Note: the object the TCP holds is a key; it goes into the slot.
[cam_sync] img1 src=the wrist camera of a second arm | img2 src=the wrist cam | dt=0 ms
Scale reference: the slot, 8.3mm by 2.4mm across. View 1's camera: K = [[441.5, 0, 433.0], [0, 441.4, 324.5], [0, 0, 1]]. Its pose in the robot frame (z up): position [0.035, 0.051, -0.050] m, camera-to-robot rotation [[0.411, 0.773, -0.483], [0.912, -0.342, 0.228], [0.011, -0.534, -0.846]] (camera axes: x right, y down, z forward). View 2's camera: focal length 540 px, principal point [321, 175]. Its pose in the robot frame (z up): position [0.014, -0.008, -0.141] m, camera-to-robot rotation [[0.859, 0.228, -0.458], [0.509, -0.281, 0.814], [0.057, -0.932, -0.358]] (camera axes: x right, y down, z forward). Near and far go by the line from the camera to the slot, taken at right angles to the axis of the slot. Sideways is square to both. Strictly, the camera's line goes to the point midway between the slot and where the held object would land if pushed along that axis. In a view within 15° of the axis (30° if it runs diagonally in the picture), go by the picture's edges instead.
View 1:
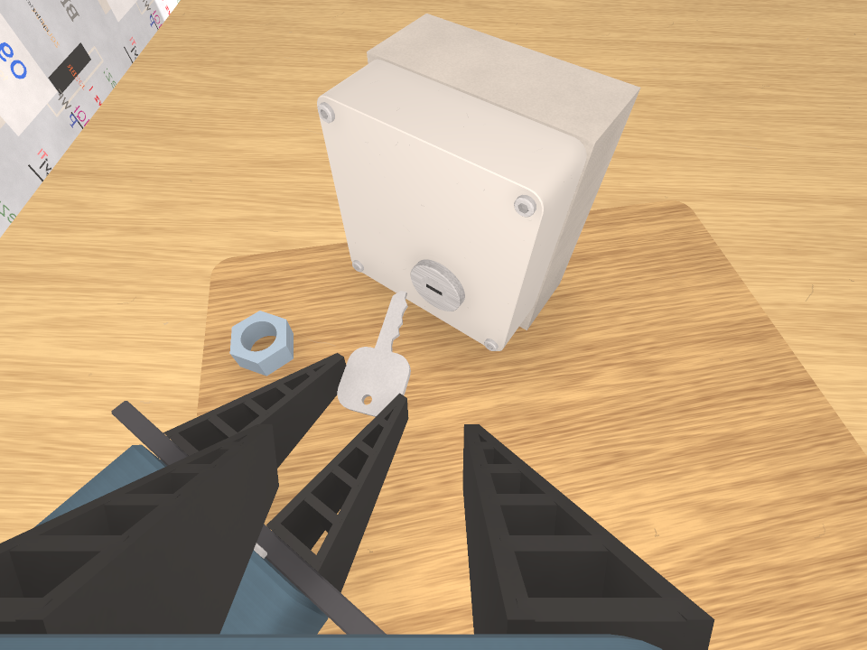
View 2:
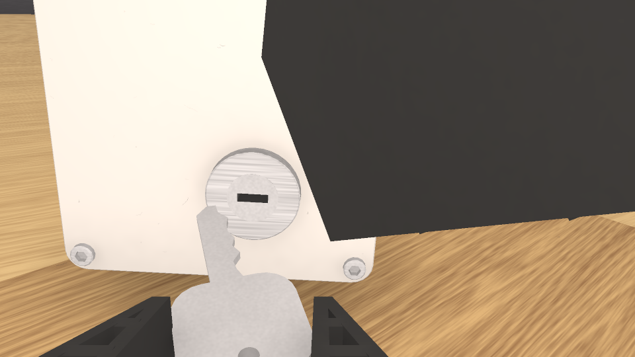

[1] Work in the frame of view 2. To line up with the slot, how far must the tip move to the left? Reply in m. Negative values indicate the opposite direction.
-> -0.0090
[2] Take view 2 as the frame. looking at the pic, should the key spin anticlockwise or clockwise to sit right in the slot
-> clockwise
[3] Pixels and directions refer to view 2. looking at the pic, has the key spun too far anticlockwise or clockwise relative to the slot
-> anticlockwise
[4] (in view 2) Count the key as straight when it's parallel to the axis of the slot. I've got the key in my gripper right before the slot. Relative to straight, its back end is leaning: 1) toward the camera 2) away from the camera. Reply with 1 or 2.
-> 2
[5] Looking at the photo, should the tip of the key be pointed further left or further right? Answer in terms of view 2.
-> It should be pointed further right.
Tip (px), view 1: [404, 292]
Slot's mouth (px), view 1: [434, 289]
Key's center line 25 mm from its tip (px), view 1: [385, 346]
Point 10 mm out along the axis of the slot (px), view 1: [420, 305]
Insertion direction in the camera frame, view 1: [0.58, -0.69, 0.44]
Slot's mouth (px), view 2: [252, 198]
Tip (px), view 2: [211, 209]
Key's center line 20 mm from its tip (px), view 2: [224, 261]
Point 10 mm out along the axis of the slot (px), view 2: [247, 213]
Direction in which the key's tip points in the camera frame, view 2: [-0.31, -0.54, 0.78]
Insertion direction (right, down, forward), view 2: [0.00, -0.36, 0.93]
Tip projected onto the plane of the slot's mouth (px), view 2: [217, 195]
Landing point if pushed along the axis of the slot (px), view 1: [416, 279]
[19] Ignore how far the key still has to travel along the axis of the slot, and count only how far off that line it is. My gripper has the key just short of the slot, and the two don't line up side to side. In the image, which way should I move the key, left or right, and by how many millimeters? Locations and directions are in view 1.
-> Right, 8.6 mm
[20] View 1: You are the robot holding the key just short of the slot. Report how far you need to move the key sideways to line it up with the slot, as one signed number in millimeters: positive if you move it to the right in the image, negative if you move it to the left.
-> +8.6 mm
